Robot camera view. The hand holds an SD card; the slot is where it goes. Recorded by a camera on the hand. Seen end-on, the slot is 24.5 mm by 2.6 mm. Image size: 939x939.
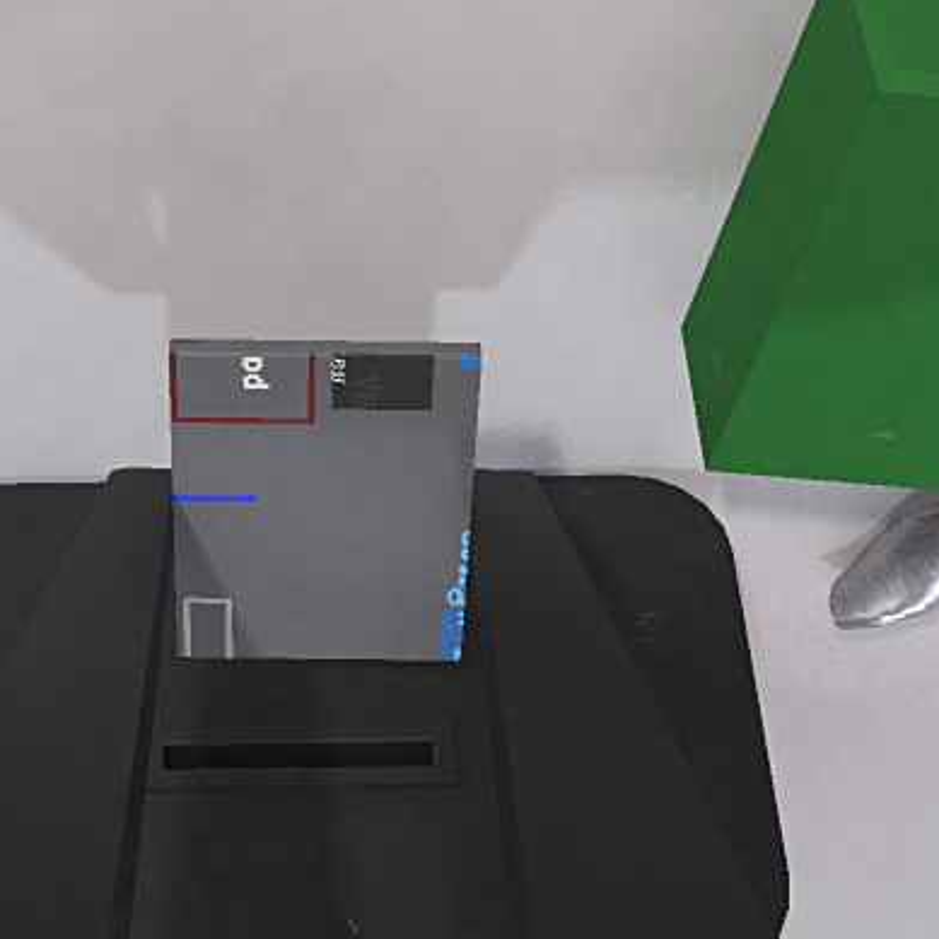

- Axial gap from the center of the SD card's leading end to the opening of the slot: 16 mm

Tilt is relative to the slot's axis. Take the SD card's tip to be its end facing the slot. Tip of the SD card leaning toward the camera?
Yes
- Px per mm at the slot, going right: 11.0
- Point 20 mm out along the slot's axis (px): (297, 628)
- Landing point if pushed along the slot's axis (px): (318, 749)
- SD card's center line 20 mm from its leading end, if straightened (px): (319, 508)

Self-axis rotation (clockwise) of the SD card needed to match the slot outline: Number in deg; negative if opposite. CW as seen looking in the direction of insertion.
-1
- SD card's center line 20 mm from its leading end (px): (322, 469)
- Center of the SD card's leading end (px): (319, 651)
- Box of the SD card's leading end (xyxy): [177, 641, 460, 662]
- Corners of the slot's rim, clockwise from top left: (164, 743), (433, 739), (434, 764), (163, 768)

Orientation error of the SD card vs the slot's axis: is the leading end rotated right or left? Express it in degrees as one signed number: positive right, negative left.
-1
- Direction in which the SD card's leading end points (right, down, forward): [-0.01, 0.80, 0.60]
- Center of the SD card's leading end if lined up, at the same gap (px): (297, 656)
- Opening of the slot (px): (299, 754)
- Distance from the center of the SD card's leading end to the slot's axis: 2 mm
